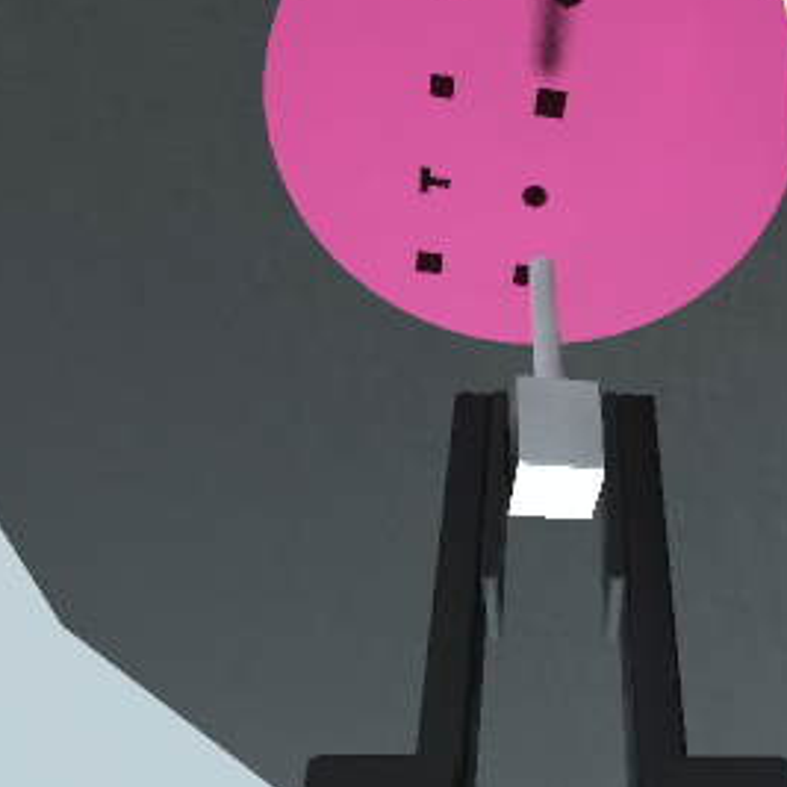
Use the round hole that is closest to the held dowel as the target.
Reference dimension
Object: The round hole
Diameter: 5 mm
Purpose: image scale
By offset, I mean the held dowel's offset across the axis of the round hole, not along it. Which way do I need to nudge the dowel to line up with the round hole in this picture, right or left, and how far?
Left, 2 mm
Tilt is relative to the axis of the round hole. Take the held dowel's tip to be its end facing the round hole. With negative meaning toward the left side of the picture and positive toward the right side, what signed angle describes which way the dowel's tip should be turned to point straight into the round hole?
+3°
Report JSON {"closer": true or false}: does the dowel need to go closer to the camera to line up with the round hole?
{"closer": false}
